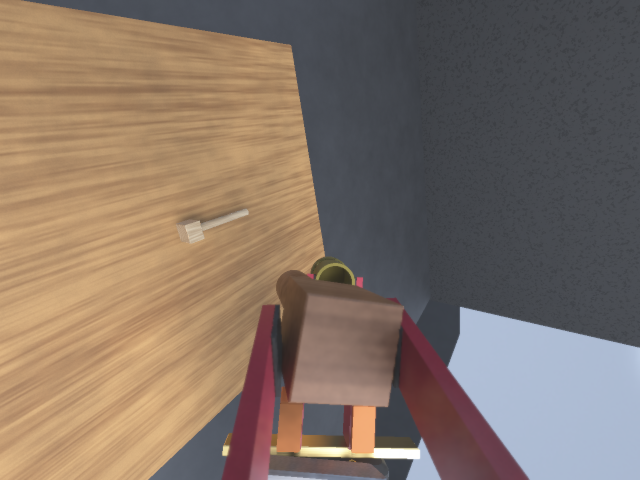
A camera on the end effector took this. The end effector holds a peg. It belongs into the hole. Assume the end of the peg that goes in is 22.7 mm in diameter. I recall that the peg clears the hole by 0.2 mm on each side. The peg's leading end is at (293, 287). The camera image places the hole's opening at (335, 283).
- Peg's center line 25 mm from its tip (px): (299, 294)
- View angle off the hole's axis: 12°
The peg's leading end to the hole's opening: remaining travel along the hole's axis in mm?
Unclear from nearly end-on: probably 2 to 22 mm. A side view would help.
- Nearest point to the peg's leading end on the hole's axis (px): (336, 284)
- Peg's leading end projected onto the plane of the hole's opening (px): (293, 286)
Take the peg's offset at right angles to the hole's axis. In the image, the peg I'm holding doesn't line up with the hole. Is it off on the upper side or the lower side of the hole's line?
lower
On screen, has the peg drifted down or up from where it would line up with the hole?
Down
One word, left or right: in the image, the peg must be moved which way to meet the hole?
right
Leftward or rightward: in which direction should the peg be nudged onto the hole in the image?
Rightward
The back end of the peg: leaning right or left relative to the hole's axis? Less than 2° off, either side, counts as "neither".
Right
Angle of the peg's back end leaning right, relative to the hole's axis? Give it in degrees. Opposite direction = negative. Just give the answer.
+9
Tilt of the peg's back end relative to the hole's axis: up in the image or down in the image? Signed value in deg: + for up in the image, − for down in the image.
+1
